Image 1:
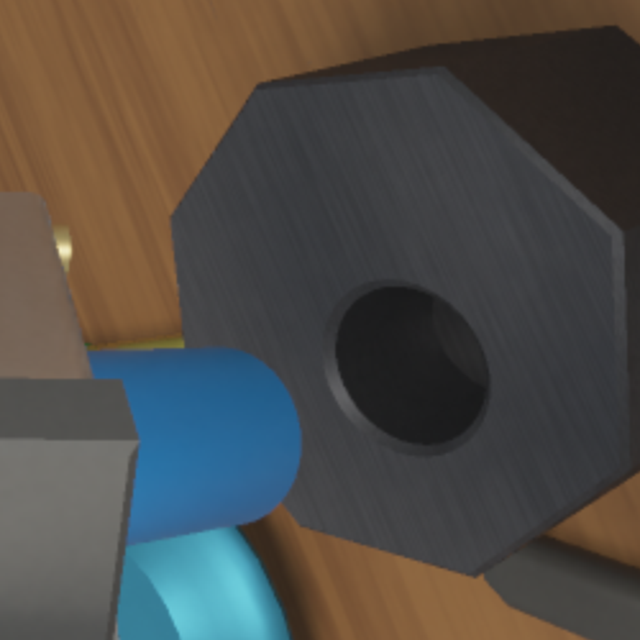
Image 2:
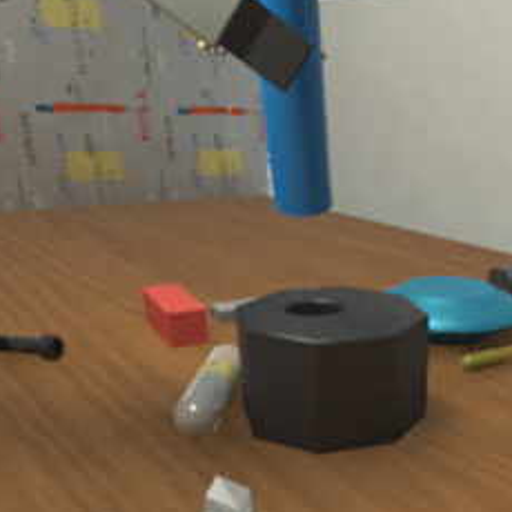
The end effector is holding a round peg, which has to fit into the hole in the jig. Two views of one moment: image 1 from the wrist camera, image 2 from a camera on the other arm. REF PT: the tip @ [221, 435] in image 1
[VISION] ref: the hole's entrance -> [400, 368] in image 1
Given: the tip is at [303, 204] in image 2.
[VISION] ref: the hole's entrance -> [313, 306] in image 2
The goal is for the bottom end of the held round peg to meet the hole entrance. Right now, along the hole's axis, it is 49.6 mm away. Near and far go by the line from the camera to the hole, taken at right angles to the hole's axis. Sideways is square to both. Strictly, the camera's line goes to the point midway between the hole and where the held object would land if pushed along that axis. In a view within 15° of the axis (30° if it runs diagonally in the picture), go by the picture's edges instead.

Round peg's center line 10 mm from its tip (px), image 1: [179, 440]
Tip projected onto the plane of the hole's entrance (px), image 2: [307, 309]
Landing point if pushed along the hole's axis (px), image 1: [420, 346]
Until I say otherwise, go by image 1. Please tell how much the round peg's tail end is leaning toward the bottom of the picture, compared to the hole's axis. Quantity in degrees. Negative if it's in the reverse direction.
-10
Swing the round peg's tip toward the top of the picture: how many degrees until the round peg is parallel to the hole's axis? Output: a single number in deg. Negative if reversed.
+10
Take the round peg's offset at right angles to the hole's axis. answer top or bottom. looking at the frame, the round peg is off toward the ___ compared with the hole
top
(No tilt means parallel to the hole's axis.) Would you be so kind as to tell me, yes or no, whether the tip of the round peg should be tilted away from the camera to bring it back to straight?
No
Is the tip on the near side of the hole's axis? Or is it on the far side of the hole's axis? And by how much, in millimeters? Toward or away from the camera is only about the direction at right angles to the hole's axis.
5.6 mm to the near side
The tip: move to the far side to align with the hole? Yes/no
Yes
